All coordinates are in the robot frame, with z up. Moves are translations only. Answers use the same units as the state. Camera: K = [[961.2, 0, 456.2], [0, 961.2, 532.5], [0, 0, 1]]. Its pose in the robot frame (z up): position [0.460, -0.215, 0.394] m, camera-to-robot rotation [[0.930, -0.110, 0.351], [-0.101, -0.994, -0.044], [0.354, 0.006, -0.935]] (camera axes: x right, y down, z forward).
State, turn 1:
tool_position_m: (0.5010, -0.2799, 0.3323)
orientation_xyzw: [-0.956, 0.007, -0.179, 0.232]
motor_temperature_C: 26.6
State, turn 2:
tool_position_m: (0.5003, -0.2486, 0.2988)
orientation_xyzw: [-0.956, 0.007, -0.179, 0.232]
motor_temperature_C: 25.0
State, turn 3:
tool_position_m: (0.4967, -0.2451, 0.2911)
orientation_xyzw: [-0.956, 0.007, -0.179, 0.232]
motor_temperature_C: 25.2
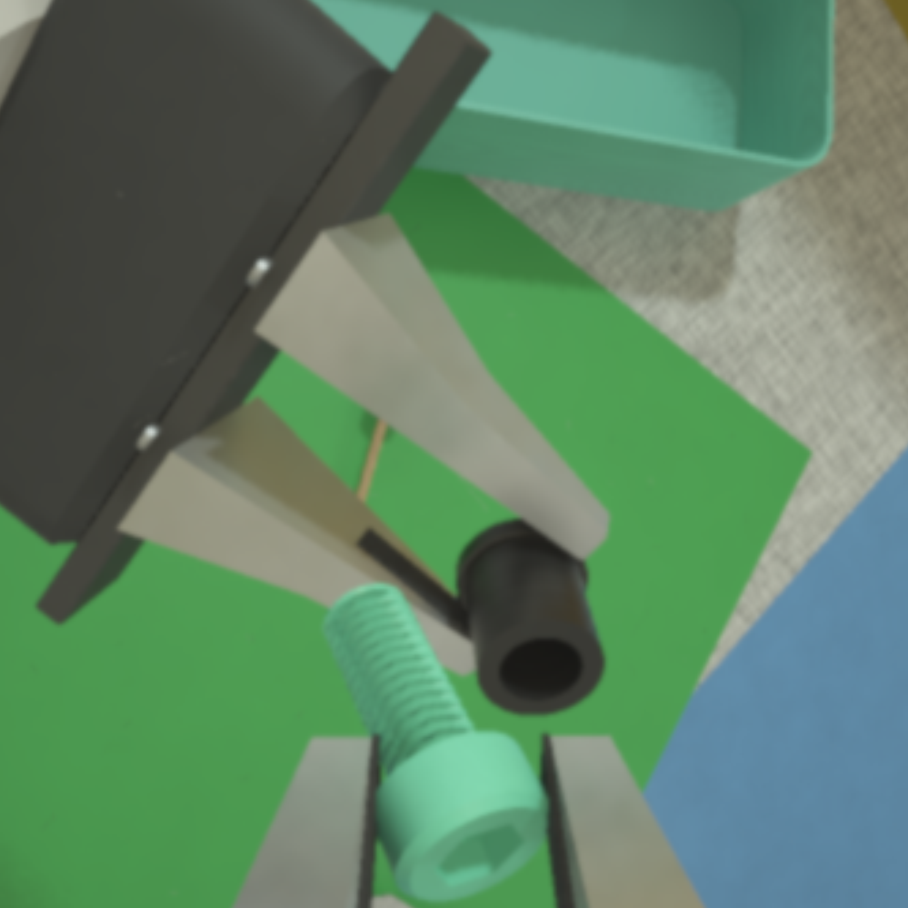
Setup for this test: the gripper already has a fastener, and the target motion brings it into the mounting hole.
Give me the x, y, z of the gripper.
(0.4967, -0.2451, 0.2911)
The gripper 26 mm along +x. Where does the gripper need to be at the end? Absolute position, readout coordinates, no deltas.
(0.5227, -0.2451, 0.2911)
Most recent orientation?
[-0.956, 0.007, -0.179, 0.232]
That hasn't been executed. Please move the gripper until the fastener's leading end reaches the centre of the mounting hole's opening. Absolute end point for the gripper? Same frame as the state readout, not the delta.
(0.5263, -0.2588, 0.2809)
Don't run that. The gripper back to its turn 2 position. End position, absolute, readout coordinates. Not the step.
(0.5003, -0.2486, 0.2988)
